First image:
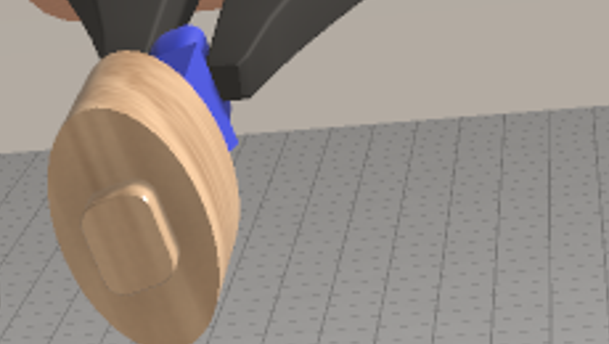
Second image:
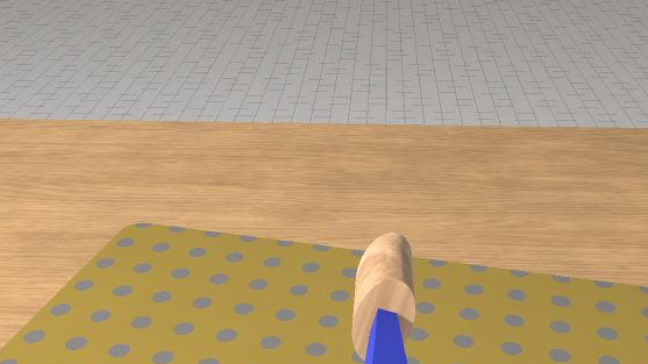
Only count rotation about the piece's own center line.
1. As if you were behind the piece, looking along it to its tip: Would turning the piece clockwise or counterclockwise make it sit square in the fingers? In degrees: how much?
15.6 degrees counterclockwise
